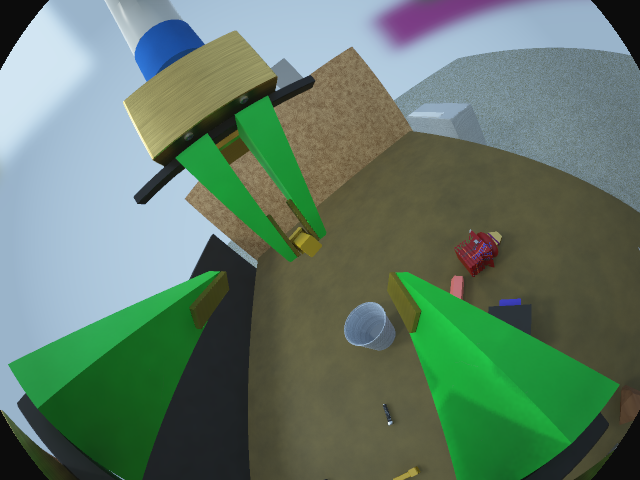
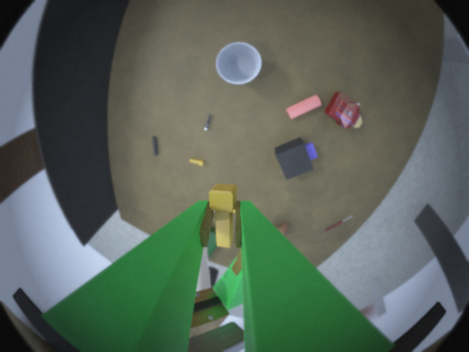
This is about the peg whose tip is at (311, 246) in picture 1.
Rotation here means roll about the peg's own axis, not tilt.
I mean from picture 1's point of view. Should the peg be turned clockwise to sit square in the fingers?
Yes
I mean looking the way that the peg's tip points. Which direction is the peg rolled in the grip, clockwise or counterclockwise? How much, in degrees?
11° clockwise
